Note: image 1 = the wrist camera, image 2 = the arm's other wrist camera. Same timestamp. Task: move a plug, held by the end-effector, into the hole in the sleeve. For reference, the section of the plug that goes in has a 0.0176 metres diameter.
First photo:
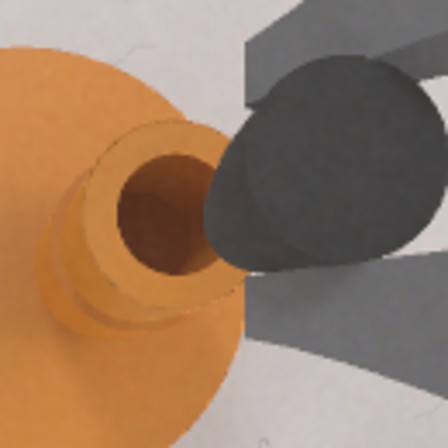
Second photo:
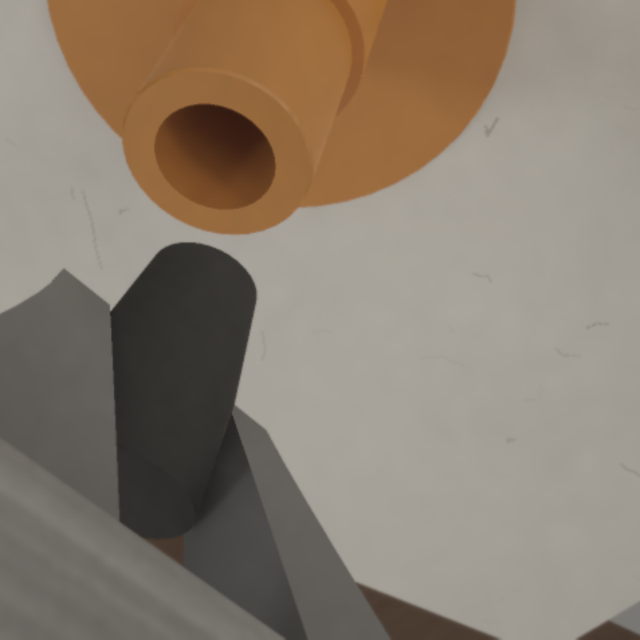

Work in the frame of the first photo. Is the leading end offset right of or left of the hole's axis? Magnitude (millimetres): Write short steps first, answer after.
Leading end at (258, 216), hole at (176, 214)
Gap along the axis ≈ 25.4 mm
Pushed straight in, it lands at (205, 244)
Its miss has a component of 28.2 px right
Scale that way ≈ 6.61 px/mm
Offset = 28.2 / 6.61 = 4.3 mm
Final answer: right, 4.3 mm

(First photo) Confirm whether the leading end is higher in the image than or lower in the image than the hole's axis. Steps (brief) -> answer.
Leading end at (258, 216), hole at (176, 214)
Gap along the axis ≈ 25.4 mm
Pushed straight in, it lands at (205, 244)
Its miss has a component of 29.5 px down in the image
Scale that way ≈ 6.72 px/mm
Offset = 29.5 / 6.72 = 4.4 mm
Final answer: lower

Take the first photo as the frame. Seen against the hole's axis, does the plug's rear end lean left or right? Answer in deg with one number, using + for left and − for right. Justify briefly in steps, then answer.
Leading end at (258, 216)
20 mm back along its center line: (312, 181)
If it were straight, that would be at (320, 183)
The difference has a component of 8.0 px left
At about 9.73 px/mm, that's 8.0 / 9.73 = 0.8 mm
Its rear end leans asin(0.8 / 20) = 2° that way, so its leading end points right
Final answer: +2
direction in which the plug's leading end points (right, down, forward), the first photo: [-0.05, 0.01, 1.00]
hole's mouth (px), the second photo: (213, 159)
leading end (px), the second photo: (202, 284)
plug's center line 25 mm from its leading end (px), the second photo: (124, 449)
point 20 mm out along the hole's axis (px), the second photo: (169, 248)
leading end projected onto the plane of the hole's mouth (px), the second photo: (255, 164)
